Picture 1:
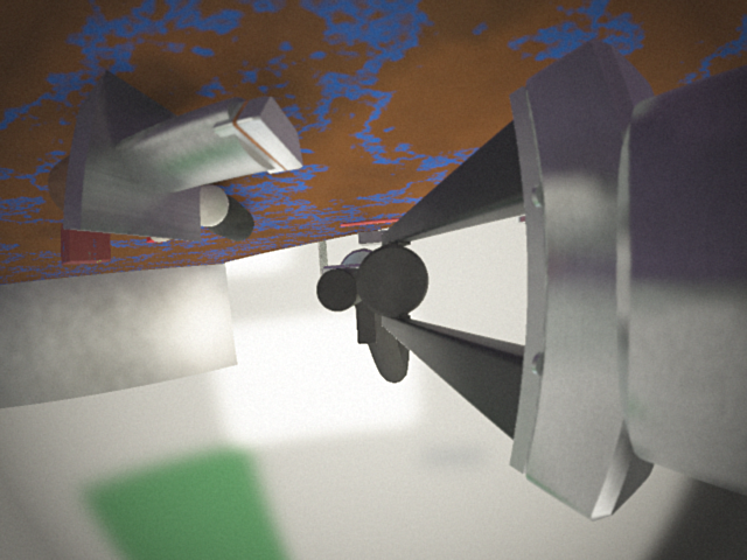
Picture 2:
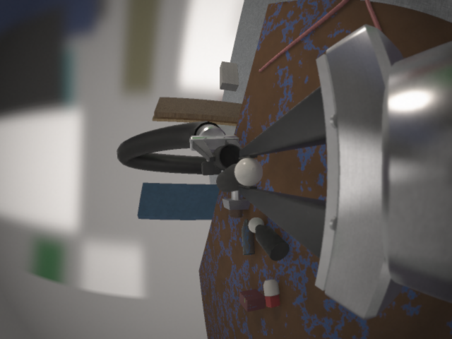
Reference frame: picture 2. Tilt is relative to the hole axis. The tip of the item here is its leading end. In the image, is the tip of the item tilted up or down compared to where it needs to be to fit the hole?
down

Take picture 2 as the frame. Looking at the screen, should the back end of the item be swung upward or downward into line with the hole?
downward

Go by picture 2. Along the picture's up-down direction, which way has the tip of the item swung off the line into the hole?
Downward

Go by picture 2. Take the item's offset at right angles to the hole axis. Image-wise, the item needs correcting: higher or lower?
Higher

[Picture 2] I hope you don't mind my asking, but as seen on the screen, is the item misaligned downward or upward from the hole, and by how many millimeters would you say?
Downward, 29.8 mm

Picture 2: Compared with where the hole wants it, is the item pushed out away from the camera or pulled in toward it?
Pulled in

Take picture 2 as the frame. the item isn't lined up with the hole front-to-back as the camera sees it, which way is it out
forward, toward the camera
